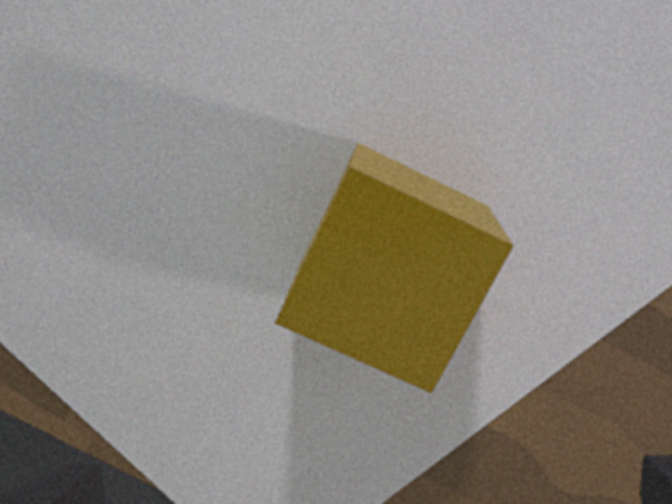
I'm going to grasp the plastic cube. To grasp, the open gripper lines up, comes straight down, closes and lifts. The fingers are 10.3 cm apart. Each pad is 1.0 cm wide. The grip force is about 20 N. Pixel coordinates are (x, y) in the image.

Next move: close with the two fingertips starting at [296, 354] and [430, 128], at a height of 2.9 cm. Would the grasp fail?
No.
